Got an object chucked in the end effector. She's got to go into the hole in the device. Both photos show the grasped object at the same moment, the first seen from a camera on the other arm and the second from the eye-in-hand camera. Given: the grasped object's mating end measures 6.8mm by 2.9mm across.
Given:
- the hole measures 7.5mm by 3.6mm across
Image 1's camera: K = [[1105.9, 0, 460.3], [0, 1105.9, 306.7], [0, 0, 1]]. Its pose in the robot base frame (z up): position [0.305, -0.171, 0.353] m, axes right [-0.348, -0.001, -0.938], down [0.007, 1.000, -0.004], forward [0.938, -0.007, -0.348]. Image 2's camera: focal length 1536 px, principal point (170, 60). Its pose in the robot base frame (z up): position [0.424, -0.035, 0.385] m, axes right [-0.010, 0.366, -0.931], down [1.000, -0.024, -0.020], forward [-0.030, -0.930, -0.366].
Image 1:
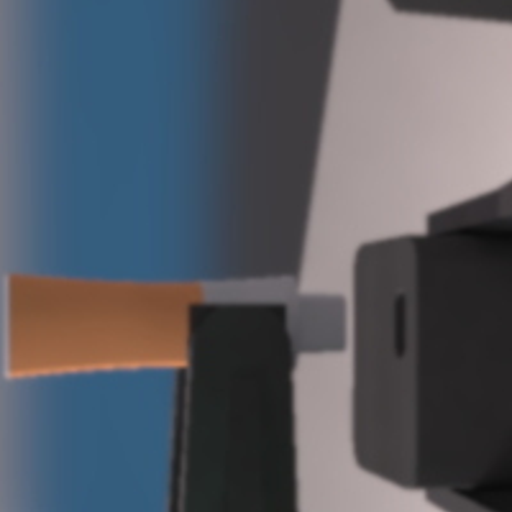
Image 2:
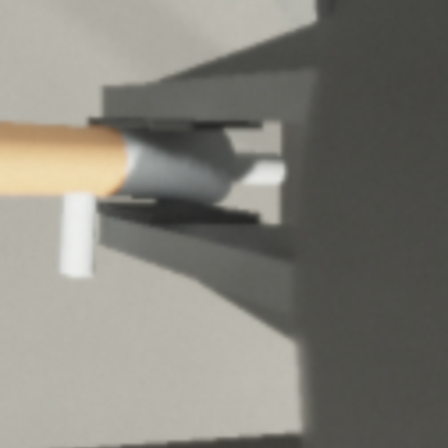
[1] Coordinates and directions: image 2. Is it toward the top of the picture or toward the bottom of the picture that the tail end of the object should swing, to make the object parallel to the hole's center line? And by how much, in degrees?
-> Down, 1 degree
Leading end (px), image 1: (343, 323)
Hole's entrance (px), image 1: (400, 324)
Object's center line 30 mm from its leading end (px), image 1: (67, 324)
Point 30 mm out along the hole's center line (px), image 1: (127, 324)
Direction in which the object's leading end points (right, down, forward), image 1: [0.92, 0.00, 0.39]
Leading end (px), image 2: (269, 167)
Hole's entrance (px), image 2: (324, 136)
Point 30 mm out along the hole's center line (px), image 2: (30, 128)
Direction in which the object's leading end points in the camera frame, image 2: [0.93, 0.06, 0.37]
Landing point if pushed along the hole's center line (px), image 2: (323, 168)
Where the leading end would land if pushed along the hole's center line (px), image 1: (391, 323)
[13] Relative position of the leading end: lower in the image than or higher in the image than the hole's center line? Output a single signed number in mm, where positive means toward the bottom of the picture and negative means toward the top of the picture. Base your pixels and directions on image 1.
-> 0
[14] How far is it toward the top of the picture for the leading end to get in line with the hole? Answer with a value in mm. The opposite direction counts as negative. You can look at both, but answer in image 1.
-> 0
